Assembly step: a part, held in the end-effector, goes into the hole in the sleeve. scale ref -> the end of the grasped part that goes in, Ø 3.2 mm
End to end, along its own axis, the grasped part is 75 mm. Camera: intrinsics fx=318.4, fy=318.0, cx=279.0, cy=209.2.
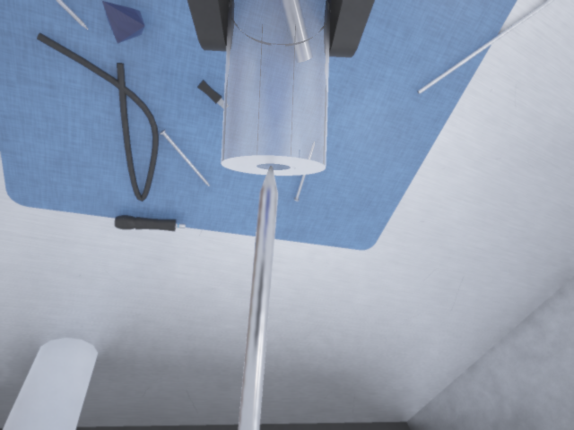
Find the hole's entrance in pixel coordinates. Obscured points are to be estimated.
(273, 167)
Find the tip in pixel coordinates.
(271, 166)
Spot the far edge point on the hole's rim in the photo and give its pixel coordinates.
(273, 170)
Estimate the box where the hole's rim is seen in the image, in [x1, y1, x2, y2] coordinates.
[256, 163, 290, 170]
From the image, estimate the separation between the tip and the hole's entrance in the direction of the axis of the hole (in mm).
0.2 mm
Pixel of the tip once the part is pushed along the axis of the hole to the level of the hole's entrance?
(271, 165)
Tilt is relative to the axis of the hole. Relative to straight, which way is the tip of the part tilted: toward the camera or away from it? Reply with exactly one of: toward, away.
away
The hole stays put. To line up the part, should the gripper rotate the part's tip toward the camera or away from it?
Rotate the tip 6° toward the camera.
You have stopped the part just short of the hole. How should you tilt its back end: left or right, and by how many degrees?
Right, 2°
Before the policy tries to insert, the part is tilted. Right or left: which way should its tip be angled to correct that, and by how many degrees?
Left, 2 degrees
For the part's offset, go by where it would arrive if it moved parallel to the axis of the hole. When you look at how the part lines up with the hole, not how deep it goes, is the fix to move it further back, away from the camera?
Yes
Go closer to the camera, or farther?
Farther.
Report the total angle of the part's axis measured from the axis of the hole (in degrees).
7 degrees
